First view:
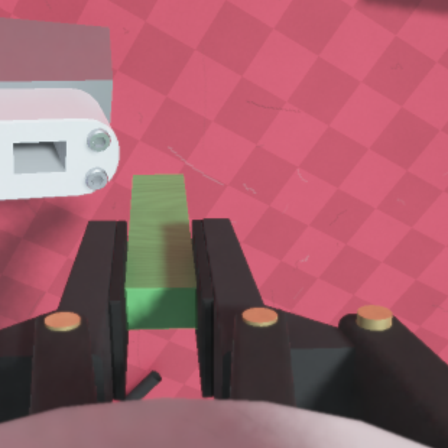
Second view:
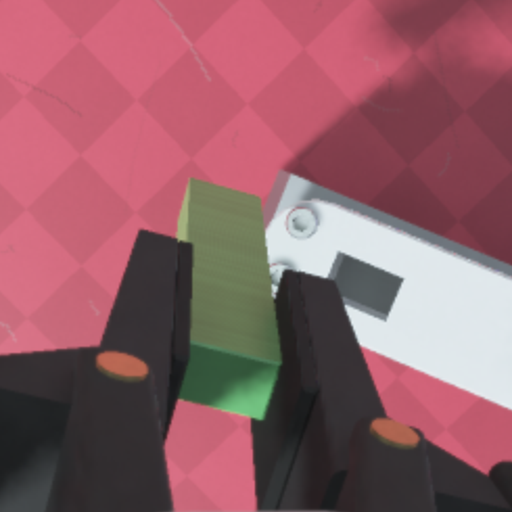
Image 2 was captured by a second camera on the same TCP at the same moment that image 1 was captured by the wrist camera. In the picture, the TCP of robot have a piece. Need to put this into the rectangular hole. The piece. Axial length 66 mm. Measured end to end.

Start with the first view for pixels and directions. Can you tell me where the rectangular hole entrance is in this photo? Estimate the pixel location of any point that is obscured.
(40, 157)

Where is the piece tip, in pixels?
(158, 189)

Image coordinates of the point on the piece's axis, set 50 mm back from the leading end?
(160, 272)

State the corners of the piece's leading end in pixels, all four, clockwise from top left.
(132, 174), (183, 173), (183, 204), (134, 205)

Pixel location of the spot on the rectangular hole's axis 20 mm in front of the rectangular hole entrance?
(57, 203)

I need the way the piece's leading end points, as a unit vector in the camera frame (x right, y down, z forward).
[-0.06, -0.45, 0.89]

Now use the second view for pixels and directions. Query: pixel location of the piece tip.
(219, 208)

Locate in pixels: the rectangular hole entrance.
(362, 286)

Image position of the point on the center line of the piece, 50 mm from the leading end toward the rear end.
(222, 327)

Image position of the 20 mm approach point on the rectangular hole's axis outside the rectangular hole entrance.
(351, 290)

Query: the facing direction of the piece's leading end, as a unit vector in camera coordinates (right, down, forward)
[-0.06, -0.45, 0.89]

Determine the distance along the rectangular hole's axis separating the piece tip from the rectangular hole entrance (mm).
11.5 mm

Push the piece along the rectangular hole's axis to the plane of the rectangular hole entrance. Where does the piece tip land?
(232, 210)

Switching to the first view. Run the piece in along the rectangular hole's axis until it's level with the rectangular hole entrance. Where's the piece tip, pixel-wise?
(144, 165)

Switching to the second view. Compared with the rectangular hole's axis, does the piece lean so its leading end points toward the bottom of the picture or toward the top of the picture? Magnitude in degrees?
up, 19°

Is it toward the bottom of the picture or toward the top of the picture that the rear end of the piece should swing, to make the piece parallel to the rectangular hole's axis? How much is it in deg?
up, 19°

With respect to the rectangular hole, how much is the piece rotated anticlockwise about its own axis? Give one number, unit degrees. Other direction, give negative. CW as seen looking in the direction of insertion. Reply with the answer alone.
5

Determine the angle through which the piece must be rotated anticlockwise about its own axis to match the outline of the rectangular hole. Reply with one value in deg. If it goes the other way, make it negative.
-5

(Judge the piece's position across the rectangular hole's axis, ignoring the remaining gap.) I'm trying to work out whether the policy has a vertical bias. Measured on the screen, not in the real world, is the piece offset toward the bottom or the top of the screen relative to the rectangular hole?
Top

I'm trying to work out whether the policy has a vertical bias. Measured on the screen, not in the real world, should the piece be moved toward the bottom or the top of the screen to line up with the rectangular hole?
Bottom

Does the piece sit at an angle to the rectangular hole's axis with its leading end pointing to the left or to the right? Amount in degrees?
left, 11°
